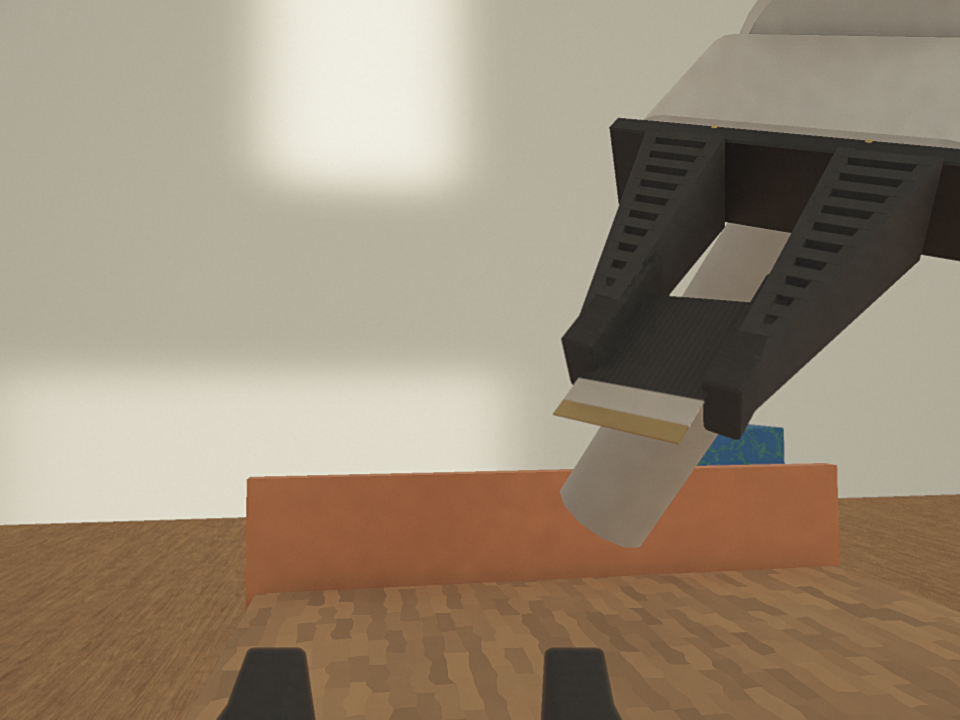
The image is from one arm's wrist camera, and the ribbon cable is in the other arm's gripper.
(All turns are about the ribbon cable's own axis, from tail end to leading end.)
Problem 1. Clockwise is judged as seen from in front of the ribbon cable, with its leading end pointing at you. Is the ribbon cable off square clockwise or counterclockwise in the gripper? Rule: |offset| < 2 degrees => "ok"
Counterclockwise
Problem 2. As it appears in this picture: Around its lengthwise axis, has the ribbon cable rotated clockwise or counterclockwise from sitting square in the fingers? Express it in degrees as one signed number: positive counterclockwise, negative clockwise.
11
